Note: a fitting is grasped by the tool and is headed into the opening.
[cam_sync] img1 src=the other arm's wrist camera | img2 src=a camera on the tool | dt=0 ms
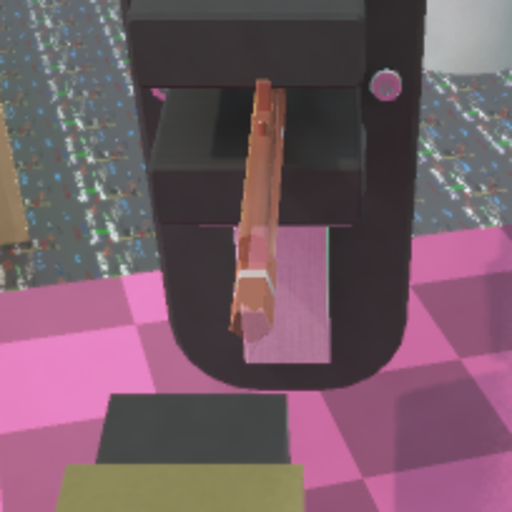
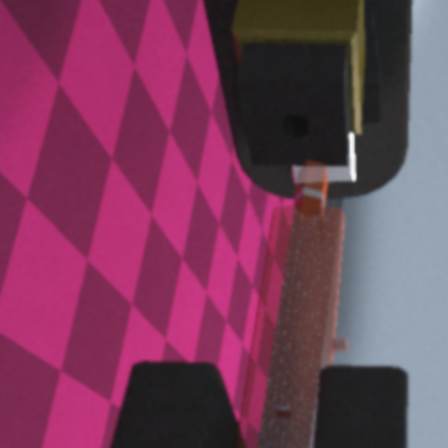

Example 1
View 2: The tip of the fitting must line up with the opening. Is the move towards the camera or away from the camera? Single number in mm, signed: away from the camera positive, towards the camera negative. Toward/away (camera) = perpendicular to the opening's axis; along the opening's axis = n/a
3.7
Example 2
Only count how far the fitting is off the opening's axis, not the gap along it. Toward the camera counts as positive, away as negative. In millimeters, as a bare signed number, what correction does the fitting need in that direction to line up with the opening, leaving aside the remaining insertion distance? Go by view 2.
-3.7
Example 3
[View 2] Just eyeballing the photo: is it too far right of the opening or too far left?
It's too far right.
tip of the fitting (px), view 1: [250, 325]
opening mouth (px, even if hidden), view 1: [207, 458]
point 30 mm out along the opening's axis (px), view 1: [231, 252]
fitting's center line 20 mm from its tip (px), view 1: [261, 205]
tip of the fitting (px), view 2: [313, 171]
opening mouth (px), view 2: [295, 126]
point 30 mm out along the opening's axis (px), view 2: [273, 293]
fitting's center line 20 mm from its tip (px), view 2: [299, 295]
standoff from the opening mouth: 12.8 mm
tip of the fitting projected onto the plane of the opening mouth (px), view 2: [320, 107]
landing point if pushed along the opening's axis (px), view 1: [241, 424]
